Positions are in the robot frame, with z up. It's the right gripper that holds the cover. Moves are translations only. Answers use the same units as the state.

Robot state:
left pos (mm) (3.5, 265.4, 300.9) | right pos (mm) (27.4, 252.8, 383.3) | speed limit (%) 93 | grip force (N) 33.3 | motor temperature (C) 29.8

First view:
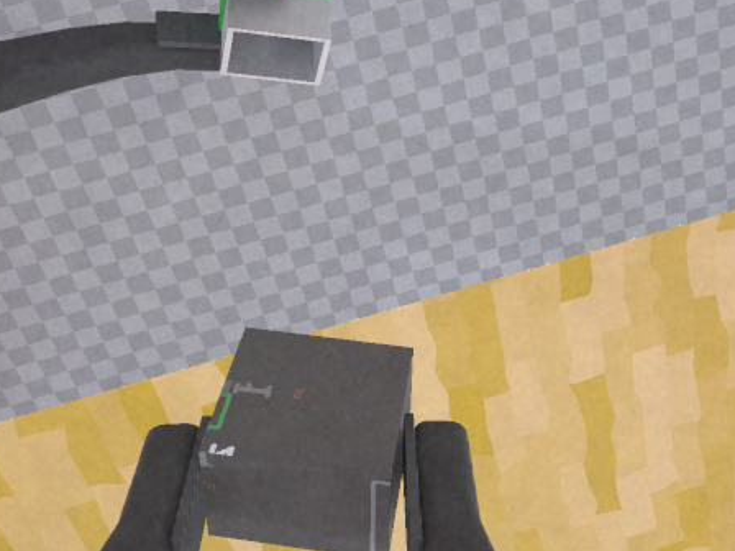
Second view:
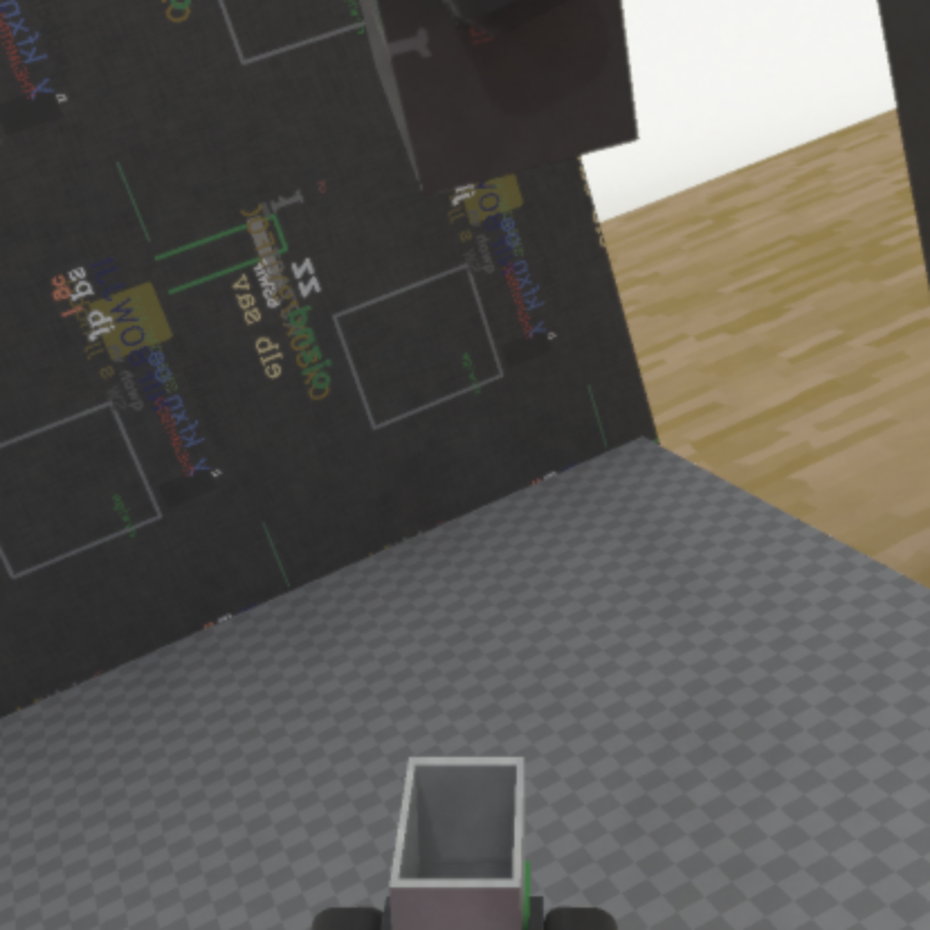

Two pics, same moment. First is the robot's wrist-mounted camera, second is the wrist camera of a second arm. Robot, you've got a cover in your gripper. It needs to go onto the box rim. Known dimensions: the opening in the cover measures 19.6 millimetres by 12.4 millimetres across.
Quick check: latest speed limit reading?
93%
